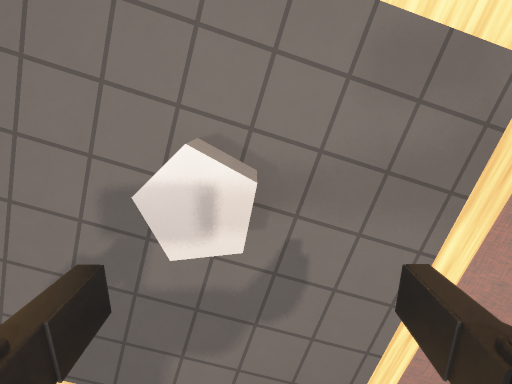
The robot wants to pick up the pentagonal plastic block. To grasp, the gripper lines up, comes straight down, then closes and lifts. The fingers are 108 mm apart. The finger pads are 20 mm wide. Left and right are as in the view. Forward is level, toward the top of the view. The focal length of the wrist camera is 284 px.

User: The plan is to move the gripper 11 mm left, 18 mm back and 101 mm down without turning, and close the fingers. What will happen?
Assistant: It's held firmly, and lifts cleanly.
